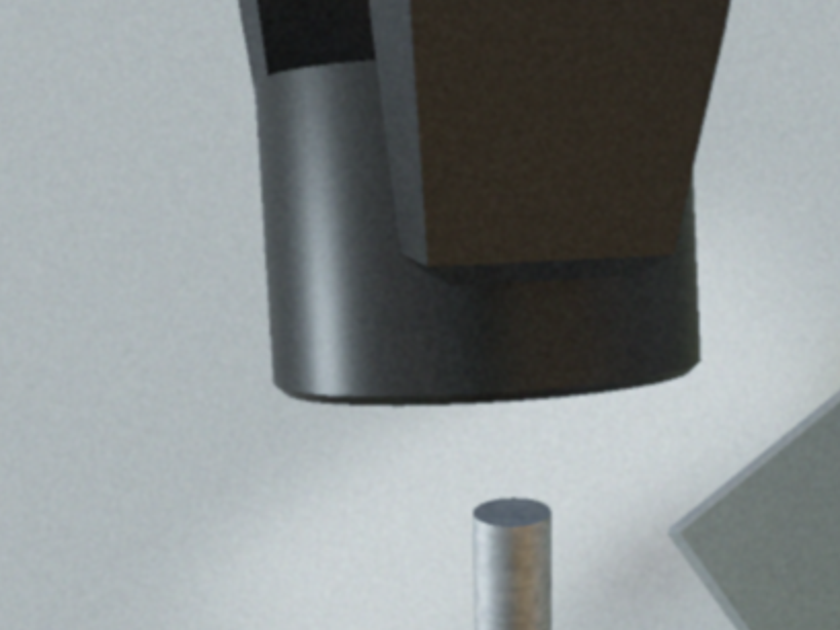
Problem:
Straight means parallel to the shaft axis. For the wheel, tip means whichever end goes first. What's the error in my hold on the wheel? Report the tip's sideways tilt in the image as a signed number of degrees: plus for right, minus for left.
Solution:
2.3°
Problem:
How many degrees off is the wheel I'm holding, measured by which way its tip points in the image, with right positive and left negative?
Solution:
2.3°
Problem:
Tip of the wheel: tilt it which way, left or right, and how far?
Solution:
2.3° to the left
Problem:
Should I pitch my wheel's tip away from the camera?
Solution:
Yes.
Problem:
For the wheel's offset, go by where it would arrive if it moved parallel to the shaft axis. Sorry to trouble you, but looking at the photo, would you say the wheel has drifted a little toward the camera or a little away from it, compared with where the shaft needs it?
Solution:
away
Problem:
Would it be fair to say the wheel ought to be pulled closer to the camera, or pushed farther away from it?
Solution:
pulled
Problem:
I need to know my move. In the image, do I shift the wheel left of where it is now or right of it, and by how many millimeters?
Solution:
Right of it, 1.4 mm
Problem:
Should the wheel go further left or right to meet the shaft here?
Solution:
right
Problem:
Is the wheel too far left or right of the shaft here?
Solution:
left
